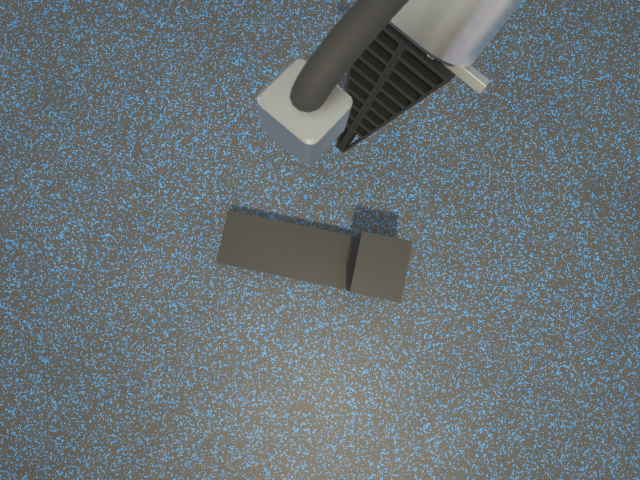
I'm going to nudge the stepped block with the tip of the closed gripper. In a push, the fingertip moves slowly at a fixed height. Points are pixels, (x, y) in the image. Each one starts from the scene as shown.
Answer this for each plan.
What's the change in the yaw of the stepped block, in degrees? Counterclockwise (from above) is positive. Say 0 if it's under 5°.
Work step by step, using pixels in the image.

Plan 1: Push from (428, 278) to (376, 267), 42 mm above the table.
Center of mass: (335, 259)
Looking along the push, its line passes 1 mm left of the center of mass.
That leaves almost no lever to turn it.
Answer: 0

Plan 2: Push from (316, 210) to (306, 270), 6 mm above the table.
Center of mass: (335, 259)
Looking along the push, its line passes 23 mm right of the center of mass.
Pushing on the right turns it counterclockwise.
Answer: 30

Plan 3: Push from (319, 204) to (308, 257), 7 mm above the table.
Center of mass: (335, 259)
Looking along the push, its line passes 23 mm right of the center of mass.
Pushing on the right turns it counterclockwise.
Answer: 25
